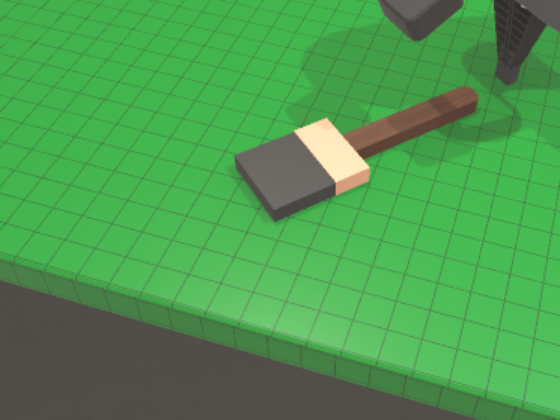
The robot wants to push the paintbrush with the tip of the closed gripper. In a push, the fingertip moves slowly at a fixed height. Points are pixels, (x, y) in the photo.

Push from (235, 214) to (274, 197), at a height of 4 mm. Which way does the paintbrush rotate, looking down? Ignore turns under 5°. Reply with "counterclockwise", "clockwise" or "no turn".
no turn
